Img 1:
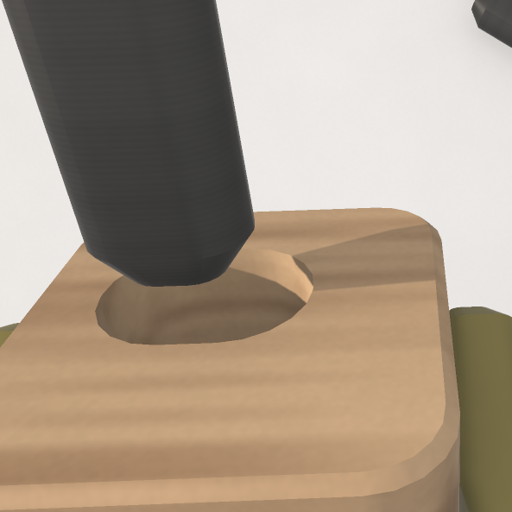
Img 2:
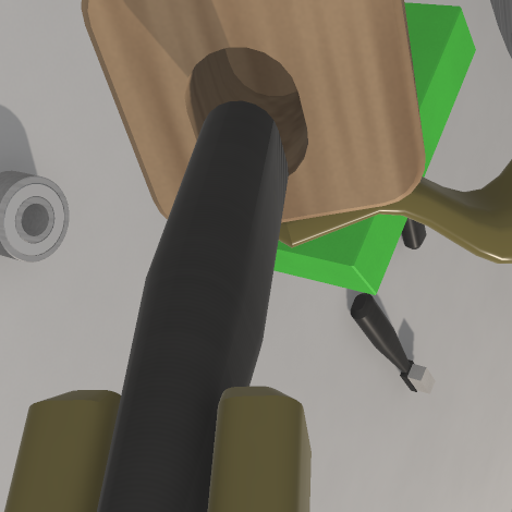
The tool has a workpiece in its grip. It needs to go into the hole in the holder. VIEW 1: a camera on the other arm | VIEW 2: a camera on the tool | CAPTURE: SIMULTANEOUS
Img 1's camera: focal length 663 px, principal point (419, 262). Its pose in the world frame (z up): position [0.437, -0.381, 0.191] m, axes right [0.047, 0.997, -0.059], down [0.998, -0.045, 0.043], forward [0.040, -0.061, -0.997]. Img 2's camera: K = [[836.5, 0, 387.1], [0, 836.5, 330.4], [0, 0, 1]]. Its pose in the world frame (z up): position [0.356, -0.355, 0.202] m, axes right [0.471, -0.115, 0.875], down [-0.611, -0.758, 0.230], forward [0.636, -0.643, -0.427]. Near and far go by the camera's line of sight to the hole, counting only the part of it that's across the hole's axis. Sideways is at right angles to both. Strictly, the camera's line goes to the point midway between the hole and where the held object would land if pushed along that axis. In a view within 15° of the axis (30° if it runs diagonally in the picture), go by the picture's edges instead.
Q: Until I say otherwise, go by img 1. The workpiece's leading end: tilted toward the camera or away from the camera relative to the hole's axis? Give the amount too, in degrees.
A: 0°

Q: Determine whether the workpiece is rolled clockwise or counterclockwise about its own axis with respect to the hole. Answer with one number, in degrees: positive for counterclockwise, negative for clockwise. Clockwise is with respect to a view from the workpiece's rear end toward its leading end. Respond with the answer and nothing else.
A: 0

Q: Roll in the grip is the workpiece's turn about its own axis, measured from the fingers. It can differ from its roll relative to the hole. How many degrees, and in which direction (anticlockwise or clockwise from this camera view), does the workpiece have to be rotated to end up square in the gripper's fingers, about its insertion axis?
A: 9°, clockwise

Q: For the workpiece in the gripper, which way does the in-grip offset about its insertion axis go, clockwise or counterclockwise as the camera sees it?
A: counterclockwise

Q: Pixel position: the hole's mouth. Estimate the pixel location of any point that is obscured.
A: (207, 292)

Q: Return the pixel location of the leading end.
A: (181, 267)

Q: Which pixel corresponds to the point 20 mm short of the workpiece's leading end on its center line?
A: (128, 60)

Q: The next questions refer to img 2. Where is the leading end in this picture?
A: (249, 141)

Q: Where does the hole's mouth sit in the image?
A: (247, 120)

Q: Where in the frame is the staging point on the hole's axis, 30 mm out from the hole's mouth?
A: (219, 227)

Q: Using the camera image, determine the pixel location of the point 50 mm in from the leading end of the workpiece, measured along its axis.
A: (191, 369)

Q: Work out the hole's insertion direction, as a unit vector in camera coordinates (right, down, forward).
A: [-0.02, -0.61, 0.79]

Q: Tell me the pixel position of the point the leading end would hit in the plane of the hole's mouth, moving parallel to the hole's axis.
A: (251, 132)

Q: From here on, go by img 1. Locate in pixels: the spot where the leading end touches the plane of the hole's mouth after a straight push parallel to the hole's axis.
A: (187, 292)
